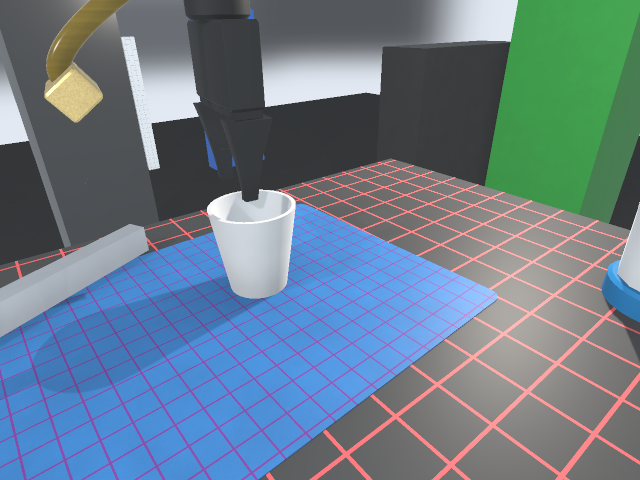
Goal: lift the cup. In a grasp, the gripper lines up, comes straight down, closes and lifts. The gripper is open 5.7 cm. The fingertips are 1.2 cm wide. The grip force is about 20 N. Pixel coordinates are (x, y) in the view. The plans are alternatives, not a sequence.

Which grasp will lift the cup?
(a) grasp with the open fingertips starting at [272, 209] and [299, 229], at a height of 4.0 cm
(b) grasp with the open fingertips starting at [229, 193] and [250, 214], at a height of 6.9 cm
(b)
